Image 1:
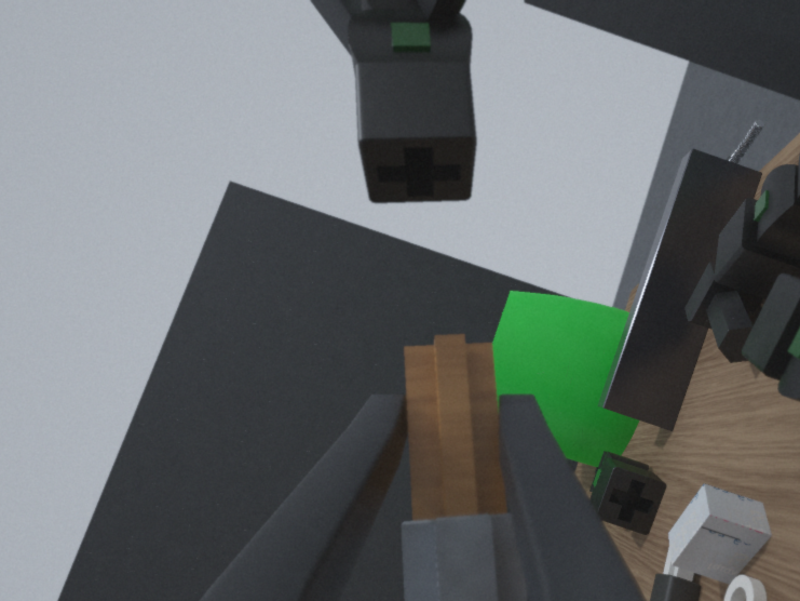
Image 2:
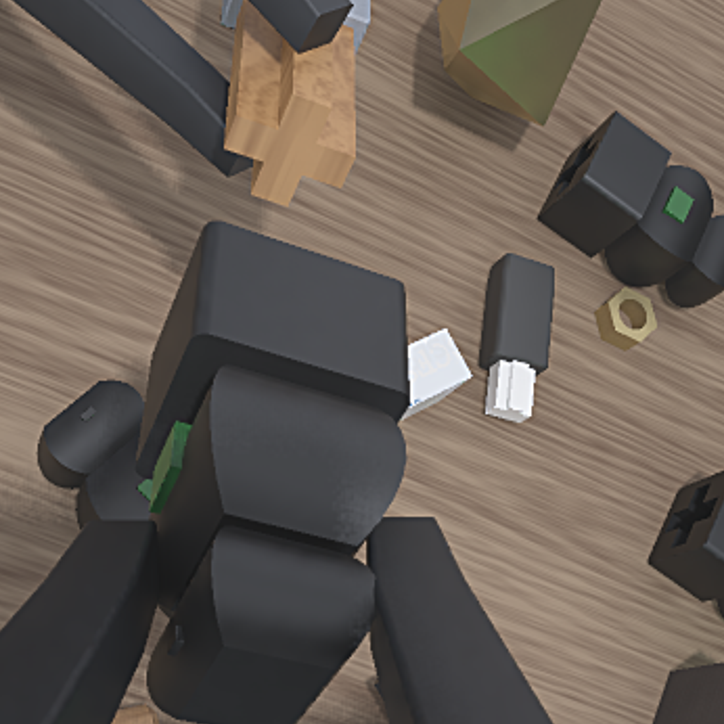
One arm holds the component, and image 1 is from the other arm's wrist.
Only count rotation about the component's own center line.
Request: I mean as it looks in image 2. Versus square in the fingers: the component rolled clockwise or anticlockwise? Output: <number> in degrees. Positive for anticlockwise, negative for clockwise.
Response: -23

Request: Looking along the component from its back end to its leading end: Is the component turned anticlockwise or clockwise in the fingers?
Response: clockwise

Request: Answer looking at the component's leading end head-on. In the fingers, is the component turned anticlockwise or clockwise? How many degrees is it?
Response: 23° anticlockwise

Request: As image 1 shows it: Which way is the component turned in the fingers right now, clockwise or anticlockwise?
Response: anticlockwise
